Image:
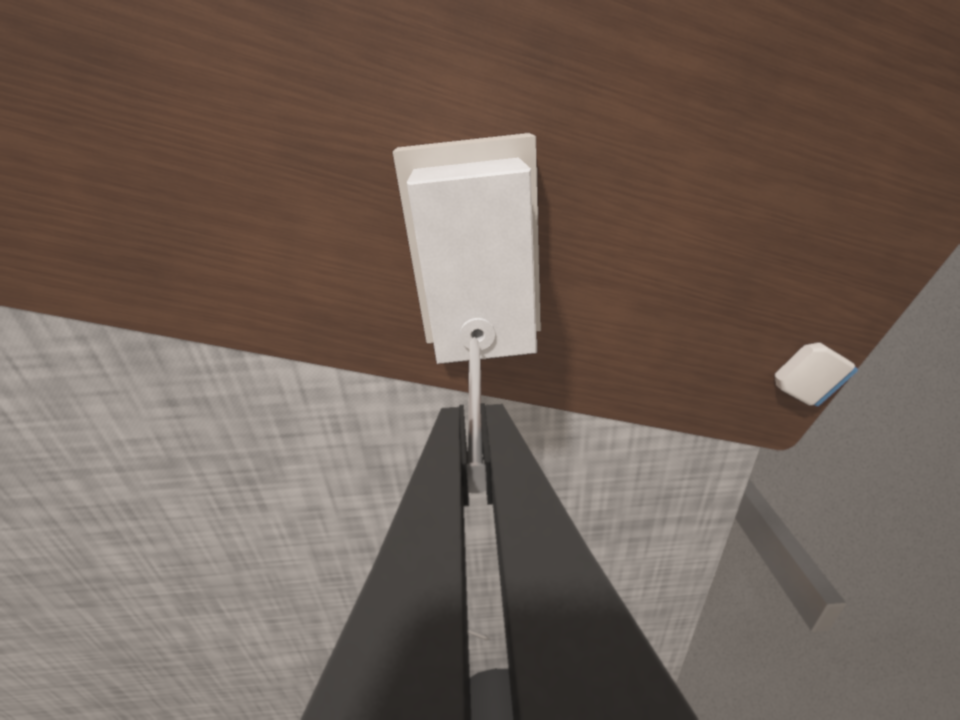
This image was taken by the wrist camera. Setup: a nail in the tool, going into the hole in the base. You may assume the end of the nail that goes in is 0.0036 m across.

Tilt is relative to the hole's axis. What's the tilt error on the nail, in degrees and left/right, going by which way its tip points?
2° right
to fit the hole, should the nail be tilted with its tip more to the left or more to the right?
left
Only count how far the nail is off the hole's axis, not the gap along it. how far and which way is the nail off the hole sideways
1.2 mm left
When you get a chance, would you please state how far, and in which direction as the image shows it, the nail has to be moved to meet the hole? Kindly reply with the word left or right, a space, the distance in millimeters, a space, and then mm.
right 1.2 mm
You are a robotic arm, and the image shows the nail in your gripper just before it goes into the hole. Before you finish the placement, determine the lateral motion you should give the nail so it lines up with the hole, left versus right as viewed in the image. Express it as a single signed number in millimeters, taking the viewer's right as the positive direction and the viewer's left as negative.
+1.2 mm
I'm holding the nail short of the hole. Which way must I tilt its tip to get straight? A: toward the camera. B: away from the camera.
A
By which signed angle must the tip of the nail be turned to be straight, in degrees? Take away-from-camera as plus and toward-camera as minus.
-5°
